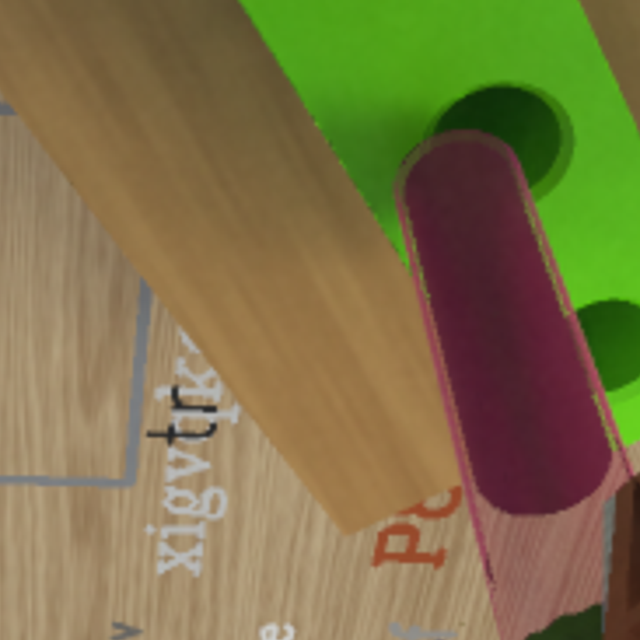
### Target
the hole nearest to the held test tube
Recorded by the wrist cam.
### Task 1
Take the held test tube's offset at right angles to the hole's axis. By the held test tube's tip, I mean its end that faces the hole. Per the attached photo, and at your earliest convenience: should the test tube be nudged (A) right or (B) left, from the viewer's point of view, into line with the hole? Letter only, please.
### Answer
A
